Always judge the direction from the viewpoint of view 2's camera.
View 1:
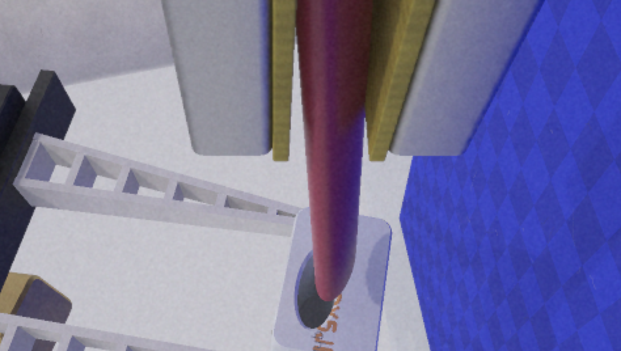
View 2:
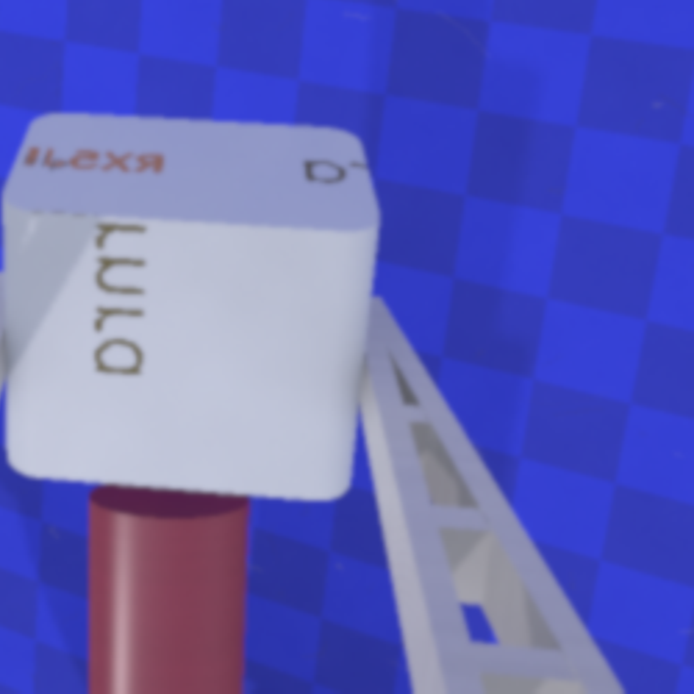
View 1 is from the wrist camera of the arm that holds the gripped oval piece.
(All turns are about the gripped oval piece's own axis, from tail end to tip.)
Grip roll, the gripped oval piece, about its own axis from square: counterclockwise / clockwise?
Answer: counterclockwise
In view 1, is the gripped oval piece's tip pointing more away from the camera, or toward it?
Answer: away
